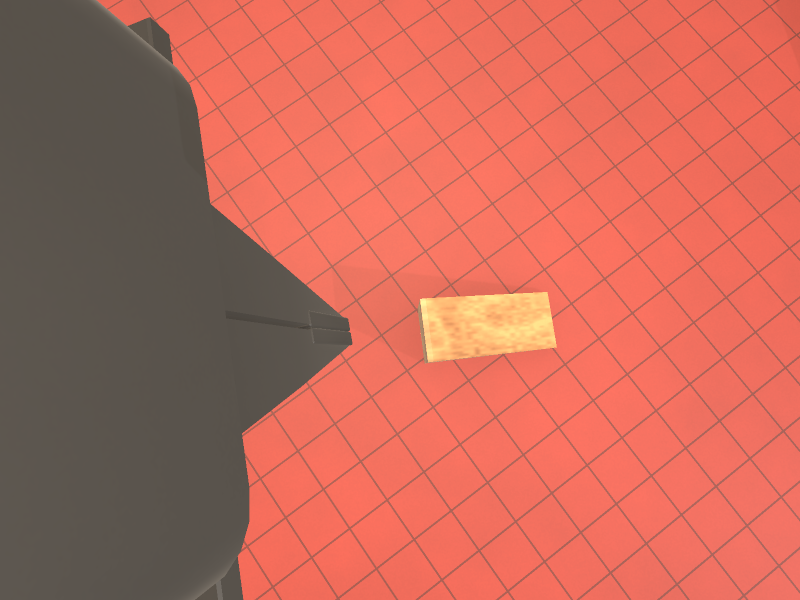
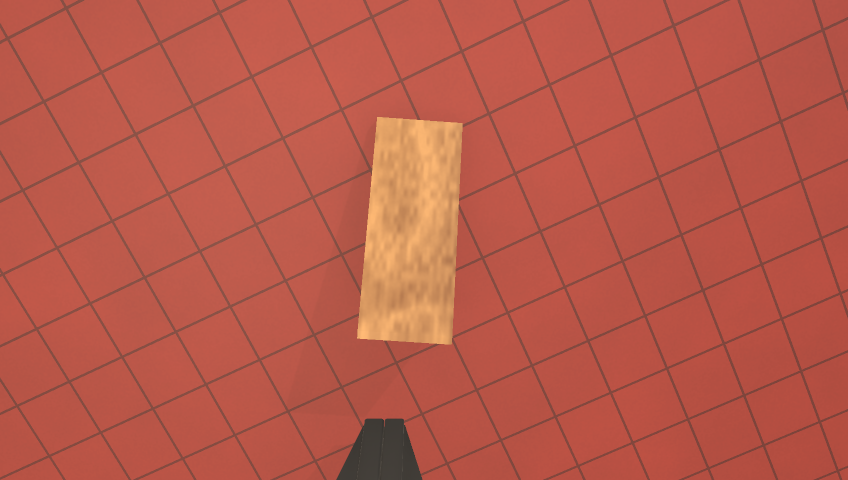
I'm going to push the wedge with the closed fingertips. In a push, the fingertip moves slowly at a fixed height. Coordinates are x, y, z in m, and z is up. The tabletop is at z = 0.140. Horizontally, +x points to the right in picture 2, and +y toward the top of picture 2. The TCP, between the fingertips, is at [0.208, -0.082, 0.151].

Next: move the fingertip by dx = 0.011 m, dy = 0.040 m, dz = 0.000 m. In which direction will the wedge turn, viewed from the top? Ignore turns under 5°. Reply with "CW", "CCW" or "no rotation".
CCW

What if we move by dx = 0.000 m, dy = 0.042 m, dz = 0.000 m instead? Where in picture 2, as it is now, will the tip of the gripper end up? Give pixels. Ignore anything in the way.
[382, 282]

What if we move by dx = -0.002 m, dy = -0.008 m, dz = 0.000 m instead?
[377, 455]

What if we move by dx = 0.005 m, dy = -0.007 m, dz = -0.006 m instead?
[403, 439]
